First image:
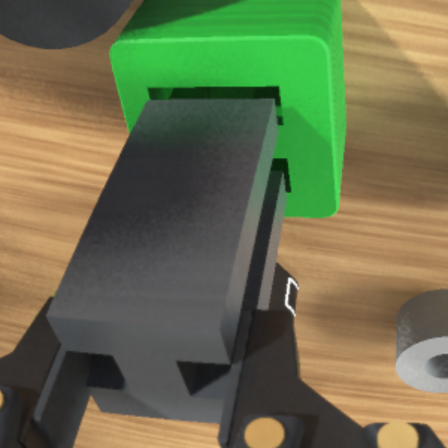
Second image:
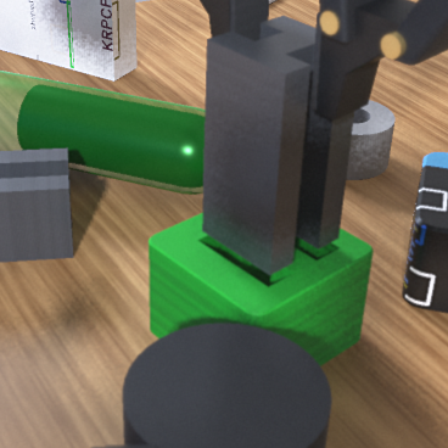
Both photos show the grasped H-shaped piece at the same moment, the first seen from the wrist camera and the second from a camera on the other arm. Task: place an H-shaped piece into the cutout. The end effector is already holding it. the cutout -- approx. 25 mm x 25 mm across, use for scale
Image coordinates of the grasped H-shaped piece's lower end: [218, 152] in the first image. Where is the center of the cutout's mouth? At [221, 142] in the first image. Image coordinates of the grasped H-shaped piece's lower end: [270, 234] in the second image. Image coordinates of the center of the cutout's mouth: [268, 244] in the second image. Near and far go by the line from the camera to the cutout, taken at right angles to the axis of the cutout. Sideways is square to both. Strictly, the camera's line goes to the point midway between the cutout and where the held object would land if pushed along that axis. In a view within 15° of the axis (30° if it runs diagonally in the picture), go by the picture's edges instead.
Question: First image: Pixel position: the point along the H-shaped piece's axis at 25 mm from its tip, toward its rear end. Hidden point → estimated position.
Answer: [189, 247]

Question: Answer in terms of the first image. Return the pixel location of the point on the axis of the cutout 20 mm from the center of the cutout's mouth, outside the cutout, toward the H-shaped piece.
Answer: [198, 213]

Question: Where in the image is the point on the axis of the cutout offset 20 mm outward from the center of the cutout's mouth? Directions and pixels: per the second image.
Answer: [273, 174]

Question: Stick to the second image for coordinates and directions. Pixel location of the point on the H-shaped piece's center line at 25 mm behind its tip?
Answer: [276, 145]

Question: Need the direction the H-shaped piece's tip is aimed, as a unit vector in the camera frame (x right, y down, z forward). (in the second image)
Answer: [-0.03, 0.84, 0.54]

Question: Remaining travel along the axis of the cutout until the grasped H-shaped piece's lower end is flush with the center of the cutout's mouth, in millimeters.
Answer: 2.6 mm

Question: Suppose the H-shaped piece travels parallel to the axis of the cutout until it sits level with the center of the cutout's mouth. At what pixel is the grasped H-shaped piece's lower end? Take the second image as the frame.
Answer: [269, 243]

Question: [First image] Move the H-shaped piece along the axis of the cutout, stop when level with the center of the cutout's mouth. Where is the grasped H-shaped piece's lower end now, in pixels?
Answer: [221, 143]

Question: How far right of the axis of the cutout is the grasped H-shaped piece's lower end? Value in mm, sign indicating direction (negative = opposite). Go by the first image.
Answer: 0.2

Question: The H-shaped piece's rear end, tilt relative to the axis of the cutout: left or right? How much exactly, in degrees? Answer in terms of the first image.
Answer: 0°

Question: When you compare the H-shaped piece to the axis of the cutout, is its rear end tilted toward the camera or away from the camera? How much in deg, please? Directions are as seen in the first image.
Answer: 0°

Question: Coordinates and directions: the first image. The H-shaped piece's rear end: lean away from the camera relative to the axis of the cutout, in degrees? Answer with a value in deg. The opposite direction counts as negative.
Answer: 0
